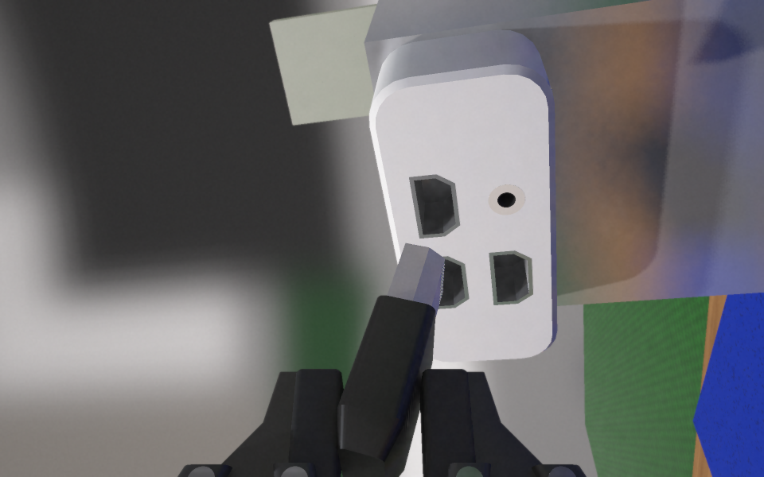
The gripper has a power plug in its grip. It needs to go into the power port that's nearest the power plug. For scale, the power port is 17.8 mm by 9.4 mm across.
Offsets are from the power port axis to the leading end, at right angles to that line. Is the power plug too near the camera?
Yes

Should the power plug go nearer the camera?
No

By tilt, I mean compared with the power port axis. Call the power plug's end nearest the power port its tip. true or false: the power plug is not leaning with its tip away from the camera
true

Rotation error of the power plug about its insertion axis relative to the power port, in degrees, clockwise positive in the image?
+10

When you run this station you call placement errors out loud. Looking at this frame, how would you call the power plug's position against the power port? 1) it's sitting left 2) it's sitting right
1

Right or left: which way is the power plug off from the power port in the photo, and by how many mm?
Left, 2.1 mm

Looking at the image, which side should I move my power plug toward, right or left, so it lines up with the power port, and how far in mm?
Right, 2.1 mm

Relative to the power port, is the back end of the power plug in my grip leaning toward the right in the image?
No

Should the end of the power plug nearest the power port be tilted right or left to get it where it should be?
left
